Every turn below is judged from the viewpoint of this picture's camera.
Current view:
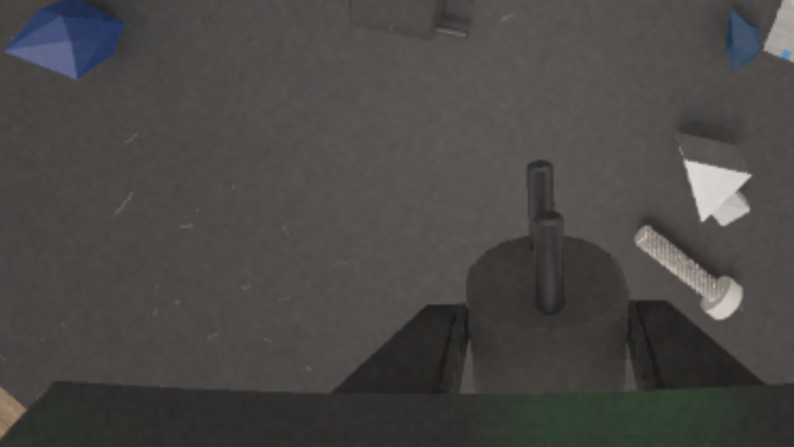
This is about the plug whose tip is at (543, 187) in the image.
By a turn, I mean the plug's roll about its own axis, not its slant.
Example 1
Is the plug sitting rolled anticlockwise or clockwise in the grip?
Anticlockwise
